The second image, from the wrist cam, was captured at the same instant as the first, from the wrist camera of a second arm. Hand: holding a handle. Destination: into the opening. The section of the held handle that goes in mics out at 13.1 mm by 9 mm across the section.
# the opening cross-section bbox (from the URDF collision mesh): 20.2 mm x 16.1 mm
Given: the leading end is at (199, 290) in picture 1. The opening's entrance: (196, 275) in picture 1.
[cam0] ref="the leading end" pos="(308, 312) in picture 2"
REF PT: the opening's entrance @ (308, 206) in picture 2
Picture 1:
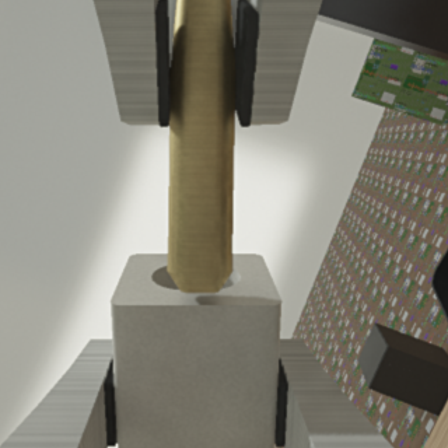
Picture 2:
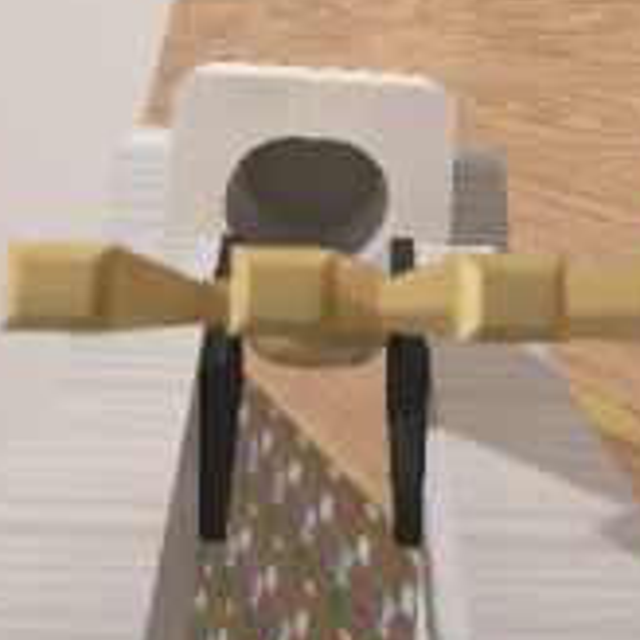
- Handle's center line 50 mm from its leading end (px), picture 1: (203, 39)
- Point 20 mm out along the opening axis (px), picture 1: (196, 189)
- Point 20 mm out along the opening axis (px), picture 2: (306, 235)
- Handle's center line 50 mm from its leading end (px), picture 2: (319, 310)
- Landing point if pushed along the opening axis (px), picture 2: (308, 309)
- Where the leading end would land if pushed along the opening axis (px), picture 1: (199, 298)
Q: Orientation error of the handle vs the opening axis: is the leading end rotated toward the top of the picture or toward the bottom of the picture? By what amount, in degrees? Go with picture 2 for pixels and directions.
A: Down, 13.0°
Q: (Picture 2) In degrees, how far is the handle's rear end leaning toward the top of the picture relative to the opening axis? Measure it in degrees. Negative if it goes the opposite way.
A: +13.0
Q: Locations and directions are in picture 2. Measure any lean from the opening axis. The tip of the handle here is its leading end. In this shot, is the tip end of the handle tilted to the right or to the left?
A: It's tilted to the left.
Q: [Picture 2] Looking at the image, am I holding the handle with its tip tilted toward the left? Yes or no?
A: Yes
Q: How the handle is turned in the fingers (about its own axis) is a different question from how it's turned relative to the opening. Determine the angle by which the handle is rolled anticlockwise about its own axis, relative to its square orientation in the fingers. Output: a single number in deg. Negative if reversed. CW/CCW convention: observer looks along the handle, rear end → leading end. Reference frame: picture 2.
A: +0.2
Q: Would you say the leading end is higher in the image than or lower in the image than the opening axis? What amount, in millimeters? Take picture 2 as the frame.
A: Lower, 12 mm
